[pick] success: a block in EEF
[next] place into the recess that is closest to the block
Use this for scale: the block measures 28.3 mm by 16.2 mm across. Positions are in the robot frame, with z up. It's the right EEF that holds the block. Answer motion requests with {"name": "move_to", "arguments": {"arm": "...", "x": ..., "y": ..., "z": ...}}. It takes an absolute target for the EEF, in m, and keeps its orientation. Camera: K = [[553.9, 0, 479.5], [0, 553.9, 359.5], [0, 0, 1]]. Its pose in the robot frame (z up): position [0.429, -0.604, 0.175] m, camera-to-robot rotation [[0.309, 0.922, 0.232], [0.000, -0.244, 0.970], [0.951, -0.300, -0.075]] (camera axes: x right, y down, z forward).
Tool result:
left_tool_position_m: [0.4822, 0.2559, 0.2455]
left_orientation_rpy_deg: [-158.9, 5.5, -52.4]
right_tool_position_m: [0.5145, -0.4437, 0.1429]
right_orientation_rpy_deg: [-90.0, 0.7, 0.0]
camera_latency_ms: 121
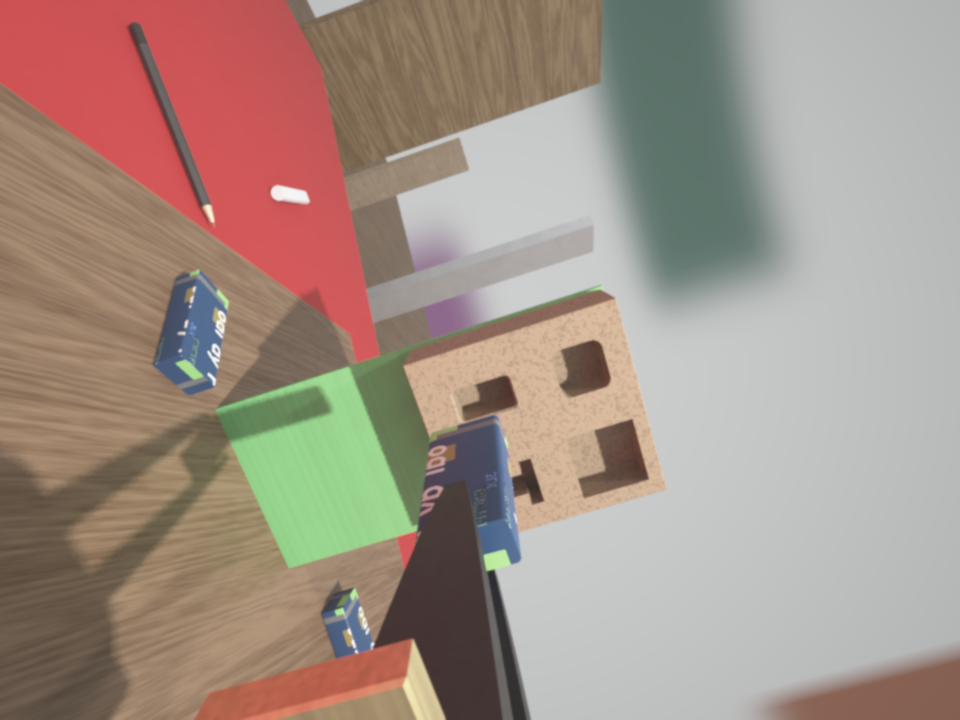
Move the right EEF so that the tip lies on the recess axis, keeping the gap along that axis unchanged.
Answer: {"name": "move_to", "arguments": {"arm": "right", "x": 0.5174, "y": -0.4437, "z": 0.1487}}

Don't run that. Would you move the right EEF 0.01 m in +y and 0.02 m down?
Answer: {"name": "move_to", "arguments": {"arm": "right", "x": 0.5145, "y": -0.4337, "z": 0.1229}}
